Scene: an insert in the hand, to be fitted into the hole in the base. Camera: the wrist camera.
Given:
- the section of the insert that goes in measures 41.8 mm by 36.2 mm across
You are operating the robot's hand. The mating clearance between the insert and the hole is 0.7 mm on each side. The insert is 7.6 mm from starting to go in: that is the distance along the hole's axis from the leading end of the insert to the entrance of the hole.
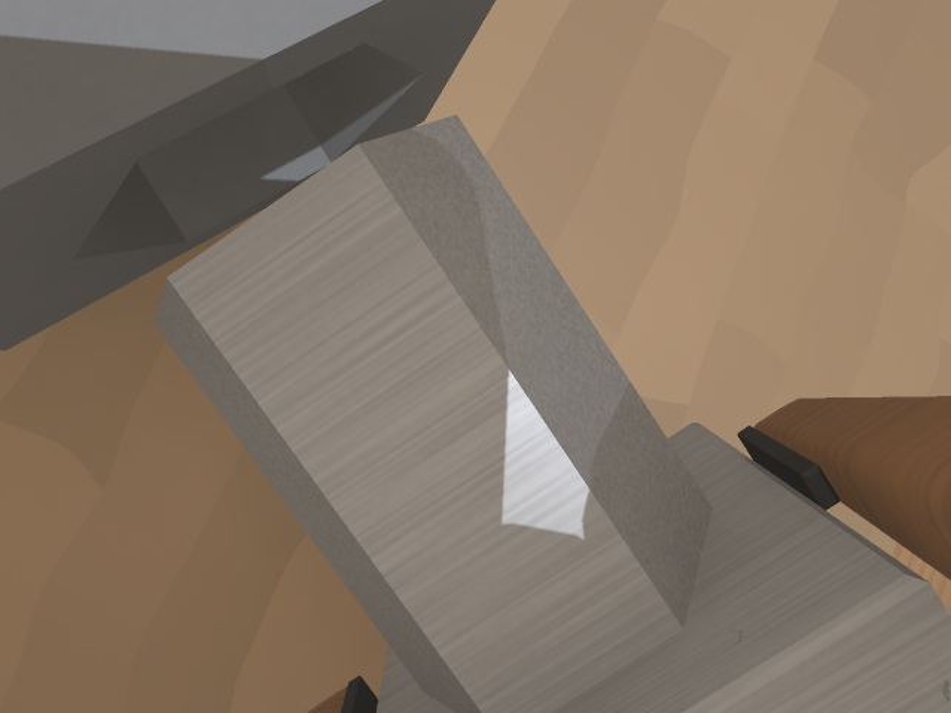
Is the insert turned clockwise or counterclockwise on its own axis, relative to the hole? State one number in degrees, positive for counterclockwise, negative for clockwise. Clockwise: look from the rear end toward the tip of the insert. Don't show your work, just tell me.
+17.0

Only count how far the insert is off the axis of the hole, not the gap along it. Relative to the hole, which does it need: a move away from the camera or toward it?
toward
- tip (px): [303, 220]
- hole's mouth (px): [259, 161]
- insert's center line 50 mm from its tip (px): [544, 570]
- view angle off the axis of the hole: 76.1°
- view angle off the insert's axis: 81.4°
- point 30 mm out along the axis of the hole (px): [404, 392]
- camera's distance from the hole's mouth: 8.8 cm
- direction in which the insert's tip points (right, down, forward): [-0.56, -0.82, -0.12]
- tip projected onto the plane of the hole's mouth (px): [266, 161]
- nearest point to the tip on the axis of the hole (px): [296, 221]
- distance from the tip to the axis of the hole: 2.0 mm
